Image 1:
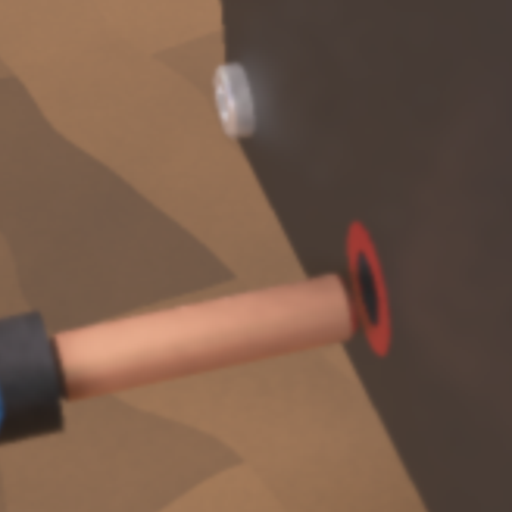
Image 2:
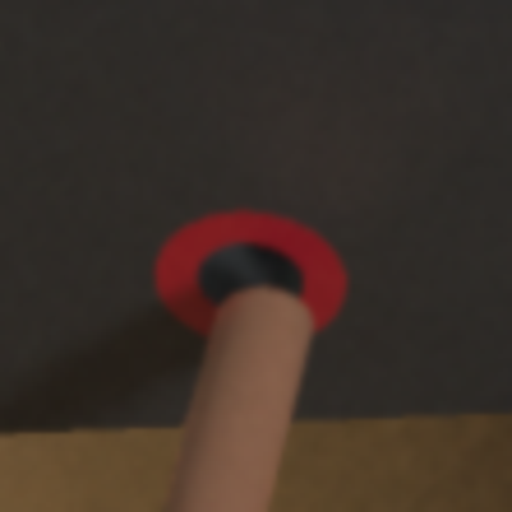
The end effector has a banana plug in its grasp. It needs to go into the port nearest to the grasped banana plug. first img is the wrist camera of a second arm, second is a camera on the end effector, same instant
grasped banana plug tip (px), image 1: [350, 304]
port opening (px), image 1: [368, 288]
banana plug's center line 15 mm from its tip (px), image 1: [101, 359]
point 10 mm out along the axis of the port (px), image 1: [205, 321]
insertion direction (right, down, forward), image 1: [0.97, -0.18, 0.18]
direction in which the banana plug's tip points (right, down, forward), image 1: [0.97, -0.19, 0.16]
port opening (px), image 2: [251, 279]
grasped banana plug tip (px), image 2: [268, 309]
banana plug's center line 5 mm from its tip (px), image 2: [239, 415]
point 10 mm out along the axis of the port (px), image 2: [191, 493]
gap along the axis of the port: 1.4 mm
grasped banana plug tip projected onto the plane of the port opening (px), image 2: [275, 281]
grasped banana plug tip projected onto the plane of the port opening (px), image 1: [374, 300]

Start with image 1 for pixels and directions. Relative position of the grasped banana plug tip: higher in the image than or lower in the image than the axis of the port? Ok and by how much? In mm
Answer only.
lower, 0.7 mm

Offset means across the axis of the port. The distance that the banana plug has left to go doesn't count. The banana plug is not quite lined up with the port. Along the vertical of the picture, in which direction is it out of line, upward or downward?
Downward

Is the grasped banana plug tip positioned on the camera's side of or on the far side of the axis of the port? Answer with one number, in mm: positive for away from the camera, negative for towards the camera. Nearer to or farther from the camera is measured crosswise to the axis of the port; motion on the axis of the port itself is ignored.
-0.7

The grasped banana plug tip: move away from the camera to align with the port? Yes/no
yes
